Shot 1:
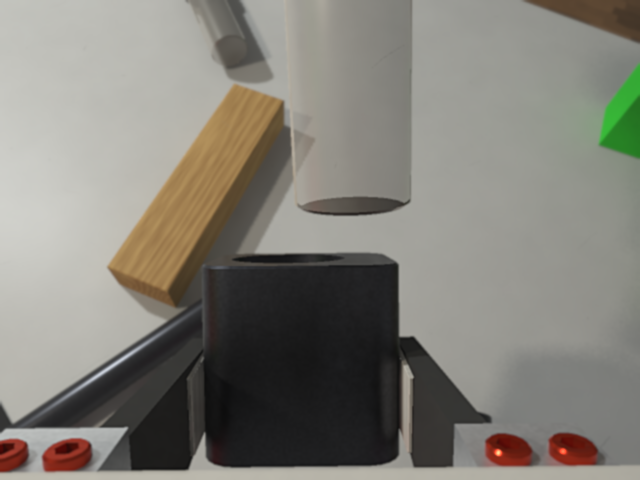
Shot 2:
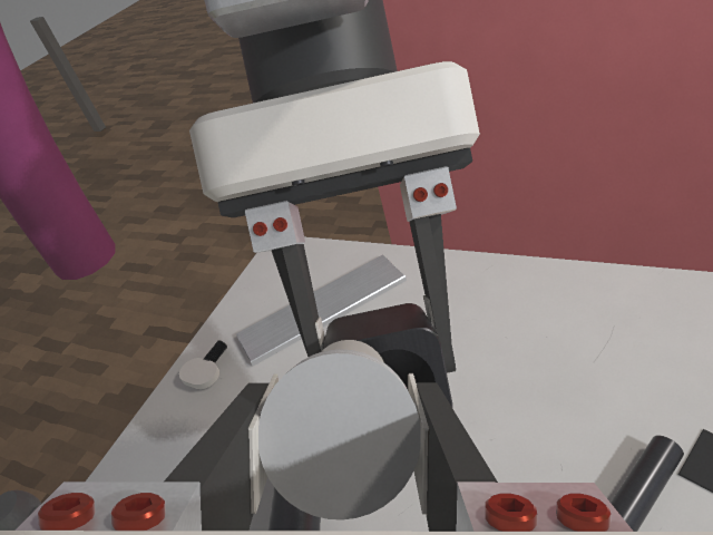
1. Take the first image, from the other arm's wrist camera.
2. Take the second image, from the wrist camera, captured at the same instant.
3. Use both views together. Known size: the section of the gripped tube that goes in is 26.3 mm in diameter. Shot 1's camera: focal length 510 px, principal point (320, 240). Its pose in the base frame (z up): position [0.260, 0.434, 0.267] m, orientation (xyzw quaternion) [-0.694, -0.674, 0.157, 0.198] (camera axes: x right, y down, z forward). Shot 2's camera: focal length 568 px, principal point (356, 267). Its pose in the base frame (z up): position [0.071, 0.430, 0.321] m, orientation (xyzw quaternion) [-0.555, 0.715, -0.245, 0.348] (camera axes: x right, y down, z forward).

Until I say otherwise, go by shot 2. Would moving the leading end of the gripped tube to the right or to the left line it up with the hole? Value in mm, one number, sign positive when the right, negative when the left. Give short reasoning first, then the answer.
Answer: Tip at (349, 378), hole at (397, 386)
Gap along the axis ≈ 12.9 mm
Pushed straight in, it lands at (349, 366)
Its miss has a component of 45.5 px to the left
Scale that way ≈ 2.74 px/mm
Offset = 45.5 / 2.74 = 16.6 mm
Final answer: 16.6
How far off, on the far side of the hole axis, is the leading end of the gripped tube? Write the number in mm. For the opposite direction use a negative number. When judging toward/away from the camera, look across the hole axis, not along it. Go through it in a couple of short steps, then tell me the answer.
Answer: Shot 2: tip at (349, 378), hole at (397, 386)
Shot 1: tip at (352, 205), hole at (288, 258)
Let g be the gap along the axis, d the offset away from shot 2's camera, and s the offset to the right in shot 2
s ≈ -16.6 mm
In shot 2 it looks -5.9 mm out along the axis: 0.35 g + 0.93 d + 0.1 s = -5.9
In shot 1 it looks 11.8 mm out along the axis: 1.0 g + 0.08 d + 0.01 s = 11.8
Solving: g = 12.7 mm, d = -9.3 mm
Final answer: -9.3
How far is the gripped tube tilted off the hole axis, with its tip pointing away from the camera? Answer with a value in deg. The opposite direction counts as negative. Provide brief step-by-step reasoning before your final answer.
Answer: If it were straight, the gripped tube would be seen about 19° from end-on
It's seen about 8° from end-on
Its back end leans 19 - 8 = 11° nearer to the camera, so its tip points further from the camera
Final answer: 11
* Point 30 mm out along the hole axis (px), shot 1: (286, 137)
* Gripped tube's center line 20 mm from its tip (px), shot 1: (350, 115)
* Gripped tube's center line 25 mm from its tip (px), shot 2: (347, 389)
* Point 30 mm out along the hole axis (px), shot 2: (404, 420)
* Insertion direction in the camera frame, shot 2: [0.00, -0.14, 0.99]
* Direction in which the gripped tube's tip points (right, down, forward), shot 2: [0.01, 0.06, 1.00]
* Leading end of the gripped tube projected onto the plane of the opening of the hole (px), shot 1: (352, 261)
